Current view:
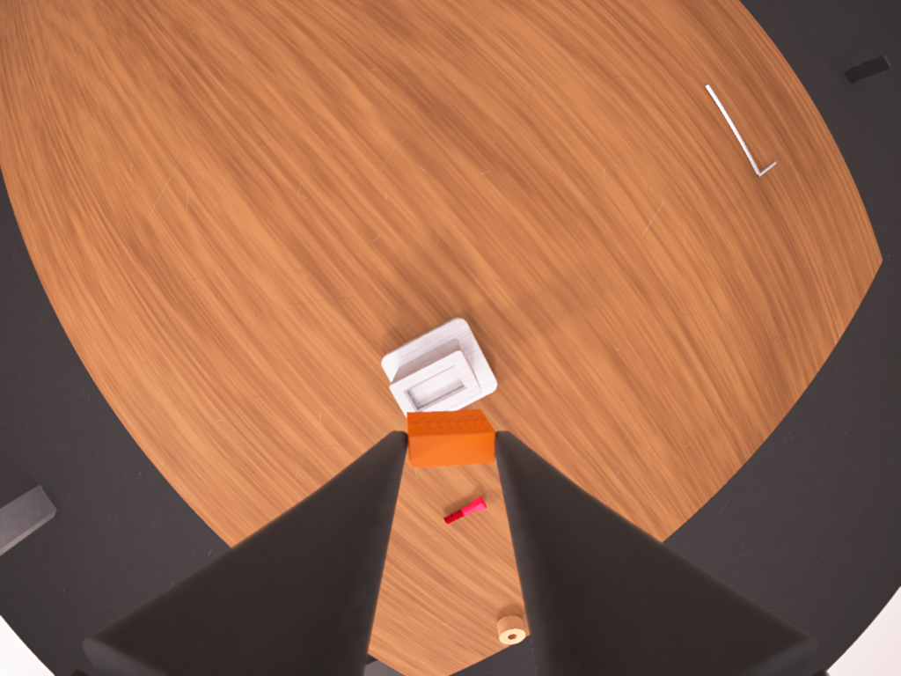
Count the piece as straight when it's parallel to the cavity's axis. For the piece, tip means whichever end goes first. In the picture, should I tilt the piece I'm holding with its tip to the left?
No
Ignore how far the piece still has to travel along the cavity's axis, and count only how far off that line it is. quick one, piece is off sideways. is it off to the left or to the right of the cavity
to the right
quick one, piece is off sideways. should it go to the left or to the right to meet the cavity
to the left
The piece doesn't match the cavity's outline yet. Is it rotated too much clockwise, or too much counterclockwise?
It's rotated too much clockwise.
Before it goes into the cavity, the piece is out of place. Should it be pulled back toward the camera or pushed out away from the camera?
Pushed out
